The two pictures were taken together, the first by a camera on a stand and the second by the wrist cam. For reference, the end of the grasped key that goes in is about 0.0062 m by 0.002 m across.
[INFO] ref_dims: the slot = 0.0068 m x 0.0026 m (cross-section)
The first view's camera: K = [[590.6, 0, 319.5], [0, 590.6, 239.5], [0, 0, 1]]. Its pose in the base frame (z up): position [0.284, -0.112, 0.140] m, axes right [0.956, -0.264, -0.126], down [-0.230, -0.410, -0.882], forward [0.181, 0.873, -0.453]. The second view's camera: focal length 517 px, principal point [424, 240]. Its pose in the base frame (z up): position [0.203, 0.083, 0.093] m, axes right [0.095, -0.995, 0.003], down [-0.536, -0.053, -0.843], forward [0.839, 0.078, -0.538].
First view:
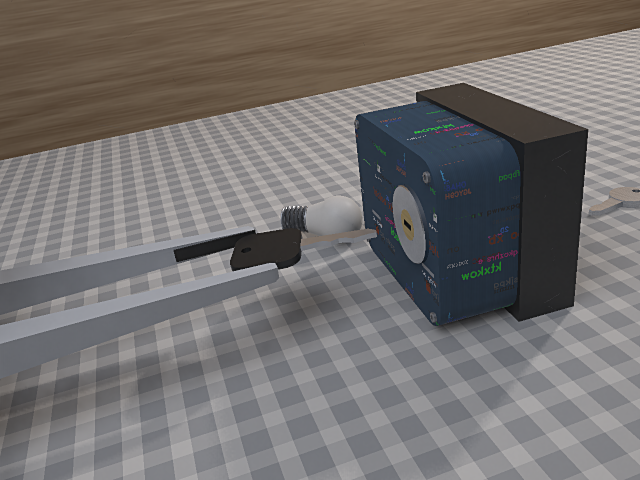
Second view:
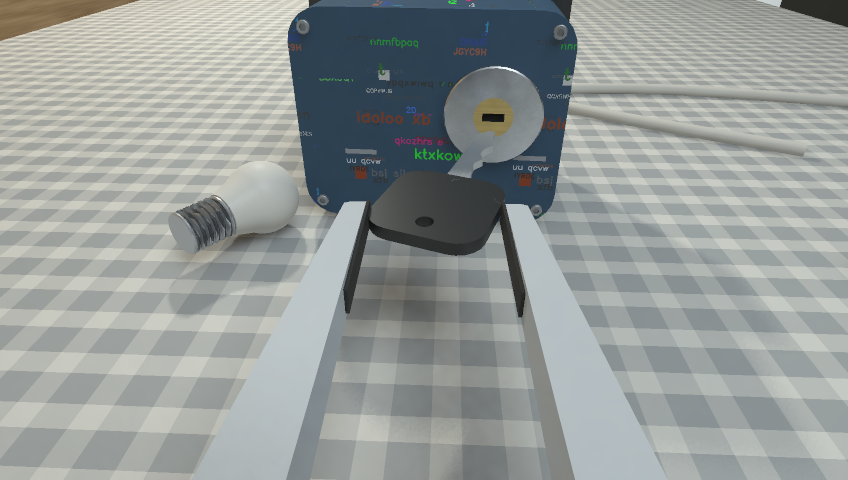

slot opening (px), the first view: [407, 224]
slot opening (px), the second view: [493, 117]
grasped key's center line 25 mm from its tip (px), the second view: [463, 174]
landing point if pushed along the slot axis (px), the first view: [407, 226]
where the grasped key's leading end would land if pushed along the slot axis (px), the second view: [491, 120]
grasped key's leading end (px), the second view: [491, 134]
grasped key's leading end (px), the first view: [376, 233]
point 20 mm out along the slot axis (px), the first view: [357, 237]
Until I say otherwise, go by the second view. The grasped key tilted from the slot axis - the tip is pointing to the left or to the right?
right
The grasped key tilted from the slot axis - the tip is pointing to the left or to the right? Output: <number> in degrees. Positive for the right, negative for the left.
17
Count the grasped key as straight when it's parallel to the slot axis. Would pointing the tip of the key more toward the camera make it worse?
Yes
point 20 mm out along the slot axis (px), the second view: [494, 142]
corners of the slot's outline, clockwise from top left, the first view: [403, 218], [410, 225], [411, 231], [404, 224]
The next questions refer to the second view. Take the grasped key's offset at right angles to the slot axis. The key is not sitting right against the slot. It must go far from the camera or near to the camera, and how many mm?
Near to the camera, by 0.7 mm.
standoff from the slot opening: 12.3 mm
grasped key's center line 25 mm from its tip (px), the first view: [311, 243]
